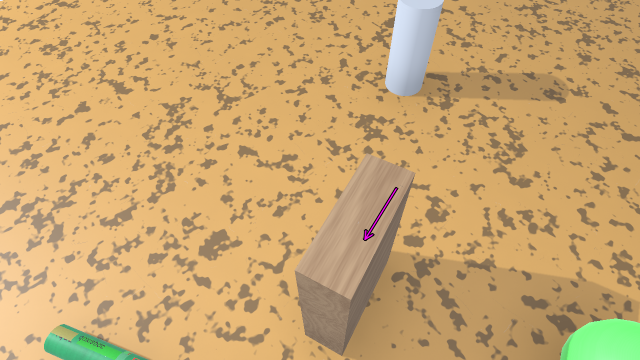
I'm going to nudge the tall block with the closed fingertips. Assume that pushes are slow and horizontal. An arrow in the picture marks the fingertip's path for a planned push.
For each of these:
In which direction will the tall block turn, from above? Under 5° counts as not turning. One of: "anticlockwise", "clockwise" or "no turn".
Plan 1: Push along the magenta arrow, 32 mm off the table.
no turn
